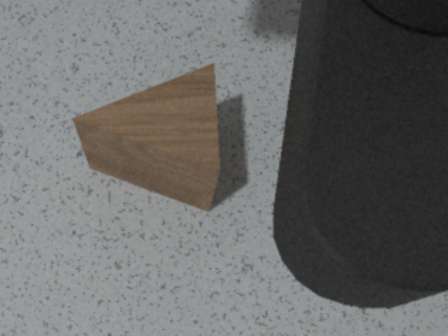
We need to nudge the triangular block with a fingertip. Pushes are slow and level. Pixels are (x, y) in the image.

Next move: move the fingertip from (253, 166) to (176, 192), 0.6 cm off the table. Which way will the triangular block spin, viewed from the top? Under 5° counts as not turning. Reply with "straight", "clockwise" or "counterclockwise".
clockwise
